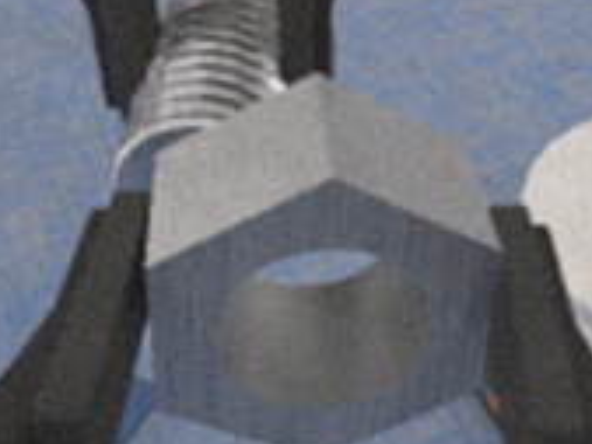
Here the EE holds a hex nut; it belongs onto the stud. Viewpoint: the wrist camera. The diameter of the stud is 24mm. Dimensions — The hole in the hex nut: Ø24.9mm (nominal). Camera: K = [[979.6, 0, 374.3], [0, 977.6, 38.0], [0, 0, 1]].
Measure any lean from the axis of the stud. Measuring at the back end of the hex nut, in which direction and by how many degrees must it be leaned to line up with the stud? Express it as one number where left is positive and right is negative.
+7°
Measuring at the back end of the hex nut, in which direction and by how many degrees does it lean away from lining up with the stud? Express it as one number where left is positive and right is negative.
-7°
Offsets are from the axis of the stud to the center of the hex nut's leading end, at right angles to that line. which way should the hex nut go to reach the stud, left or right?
left
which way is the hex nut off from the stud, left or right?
right
